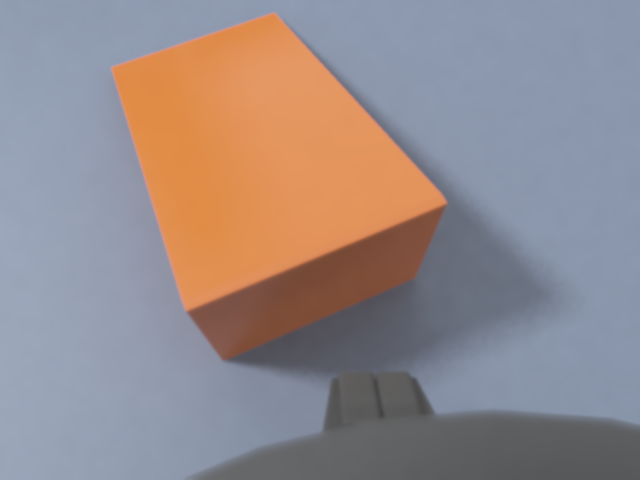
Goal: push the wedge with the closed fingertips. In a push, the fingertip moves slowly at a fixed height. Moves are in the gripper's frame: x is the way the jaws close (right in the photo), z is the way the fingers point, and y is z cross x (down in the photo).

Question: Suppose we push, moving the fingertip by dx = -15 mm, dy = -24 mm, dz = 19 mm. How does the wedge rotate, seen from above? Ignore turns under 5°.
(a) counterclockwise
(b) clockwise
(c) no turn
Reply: c

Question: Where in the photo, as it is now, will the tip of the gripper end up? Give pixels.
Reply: (294, 251)

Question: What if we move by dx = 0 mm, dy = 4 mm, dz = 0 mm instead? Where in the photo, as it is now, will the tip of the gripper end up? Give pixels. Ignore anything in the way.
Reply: (373, 416)

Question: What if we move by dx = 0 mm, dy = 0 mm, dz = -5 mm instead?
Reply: (376, 413)
